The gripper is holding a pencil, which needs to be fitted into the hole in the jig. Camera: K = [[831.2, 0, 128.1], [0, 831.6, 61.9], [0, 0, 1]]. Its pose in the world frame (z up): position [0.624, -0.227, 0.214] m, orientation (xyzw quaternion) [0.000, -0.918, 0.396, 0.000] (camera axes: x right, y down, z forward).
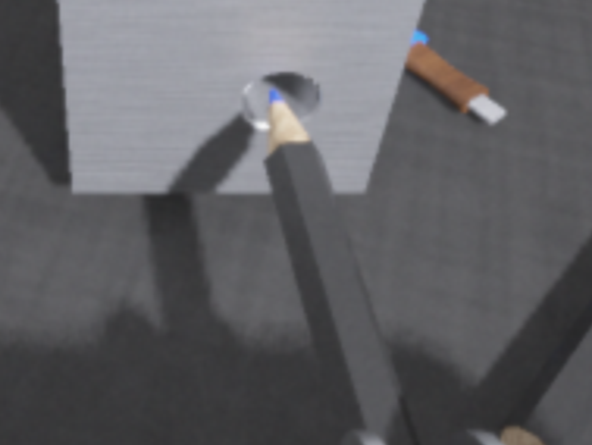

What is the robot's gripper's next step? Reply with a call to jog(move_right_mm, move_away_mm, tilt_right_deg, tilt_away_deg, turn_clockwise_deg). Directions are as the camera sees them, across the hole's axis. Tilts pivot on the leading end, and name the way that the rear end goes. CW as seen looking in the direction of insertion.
jog(1.2, 3.6, -5, -3, 0)
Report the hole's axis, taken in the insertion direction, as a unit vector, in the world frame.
[0.00, -1.00, 0.00]
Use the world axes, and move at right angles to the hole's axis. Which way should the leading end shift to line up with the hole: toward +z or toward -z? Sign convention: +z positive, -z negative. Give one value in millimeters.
-3.2
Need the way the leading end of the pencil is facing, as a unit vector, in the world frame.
[0.10, -0.99, 0.03]
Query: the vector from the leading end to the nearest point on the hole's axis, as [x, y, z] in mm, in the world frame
[-2.0, 0.0, -3.2]
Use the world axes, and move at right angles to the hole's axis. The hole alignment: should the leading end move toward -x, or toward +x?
-x
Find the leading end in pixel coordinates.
(272,91)
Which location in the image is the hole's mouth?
(280,101)
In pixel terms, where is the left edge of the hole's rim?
(242,108)
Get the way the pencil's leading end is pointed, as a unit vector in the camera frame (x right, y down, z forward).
[-0.10, -0.70, 0.71]
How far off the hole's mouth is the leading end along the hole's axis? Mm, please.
0.6 mm
